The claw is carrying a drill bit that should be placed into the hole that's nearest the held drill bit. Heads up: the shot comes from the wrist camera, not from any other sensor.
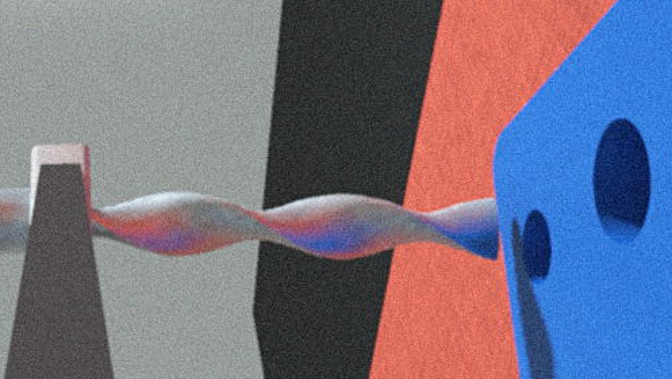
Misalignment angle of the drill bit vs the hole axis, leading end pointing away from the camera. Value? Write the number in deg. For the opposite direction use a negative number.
1.1
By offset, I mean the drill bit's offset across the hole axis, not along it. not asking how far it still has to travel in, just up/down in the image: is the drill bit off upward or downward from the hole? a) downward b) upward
b
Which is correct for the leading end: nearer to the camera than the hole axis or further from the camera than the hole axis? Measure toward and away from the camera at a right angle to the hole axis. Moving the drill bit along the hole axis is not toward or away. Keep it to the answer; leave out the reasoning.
Further
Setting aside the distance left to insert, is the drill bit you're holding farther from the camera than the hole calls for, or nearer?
Farther
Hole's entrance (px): [536, 247]
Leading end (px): [494, 229]
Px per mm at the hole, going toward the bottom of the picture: 7.4
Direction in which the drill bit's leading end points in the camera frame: [1.00, 0.02, -0.01]
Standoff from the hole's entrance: 2.8 mm
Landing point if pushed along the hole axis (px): [513, 228]
